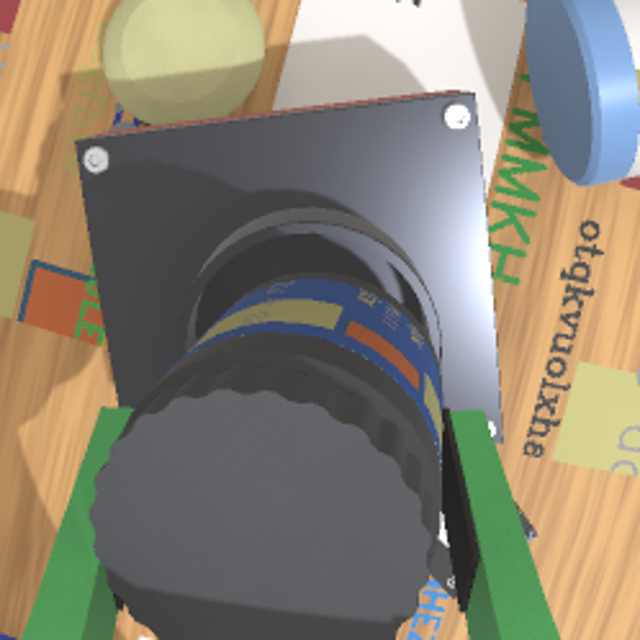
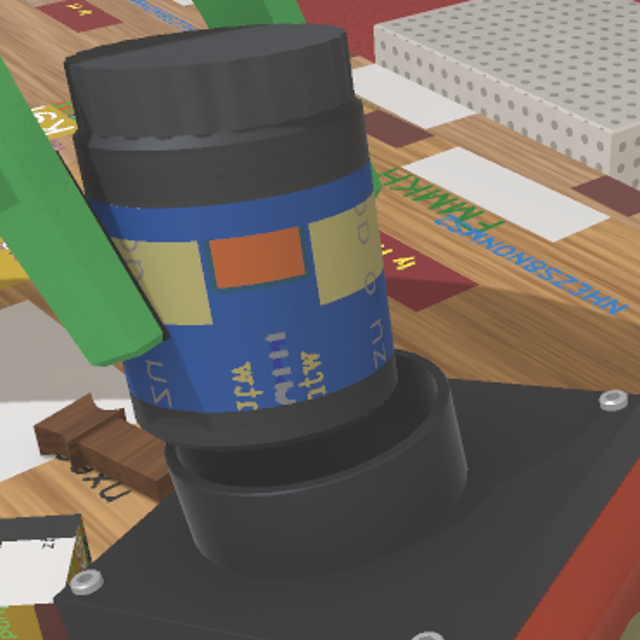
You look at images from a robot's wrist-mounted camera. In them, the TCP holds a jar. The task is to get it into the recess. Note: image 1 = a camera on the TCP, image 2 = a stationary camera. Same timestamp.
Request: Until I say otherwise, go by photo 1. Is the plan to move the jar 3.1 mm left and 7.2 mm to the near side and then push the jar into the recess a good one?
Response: Not yet. Swing the jar's rear end 8° right, pivoting on its leading end. Then make that move, and slide it straight in.
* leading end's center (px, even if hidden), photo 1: (321, 387)
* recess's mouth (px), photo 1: (308, 353)
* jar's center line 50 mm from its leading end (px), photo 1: (282, 481)
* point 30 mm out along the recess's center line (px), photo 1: (306, 400)
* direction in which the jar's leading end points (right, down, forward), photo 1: [0.15, -0.08, 0.99]
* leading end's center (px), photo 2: (269, 400)
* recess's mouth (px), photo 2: (306, 413)
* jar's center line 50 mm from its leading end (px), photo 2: (229, 170)
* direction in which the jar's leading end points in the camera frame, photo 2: [0.08, 0.89, 0.44]
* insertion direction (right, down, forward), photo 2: [0.16, 0.83, 0.53]
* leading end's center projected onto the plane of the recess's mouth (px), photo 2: (273, 415)
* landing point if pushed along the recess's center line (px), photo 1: (320, 381)
